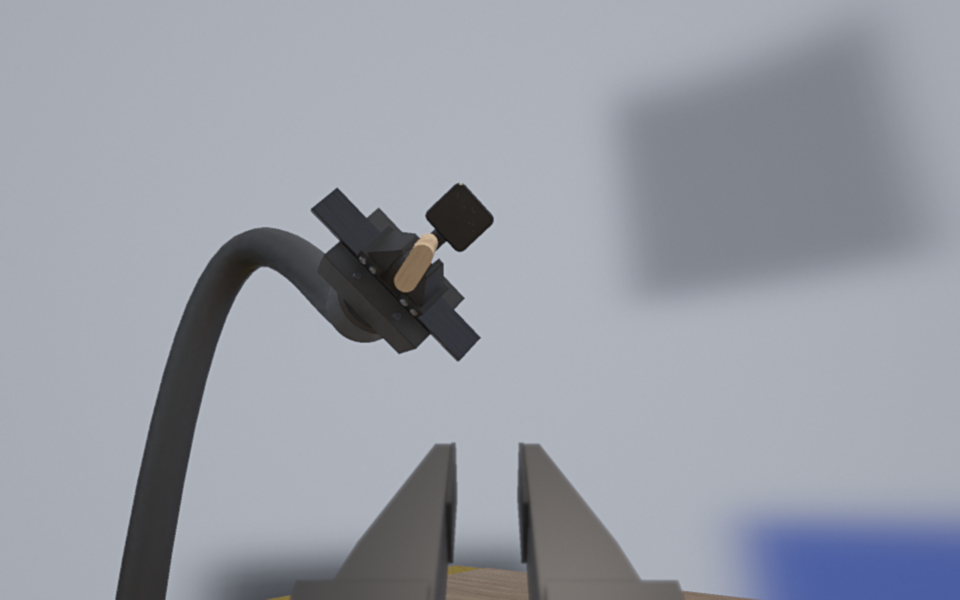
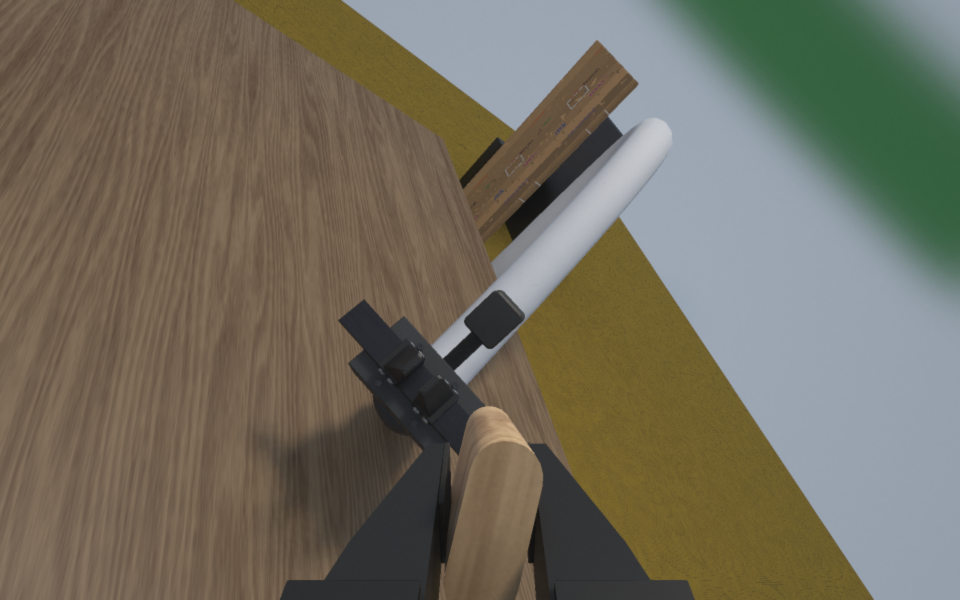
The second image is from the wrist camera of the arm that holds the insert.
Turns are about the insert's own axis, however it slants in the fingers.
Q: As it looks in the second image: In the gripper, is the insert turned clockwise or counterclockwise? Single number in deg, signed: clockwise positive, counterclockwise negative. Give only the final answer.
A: 14
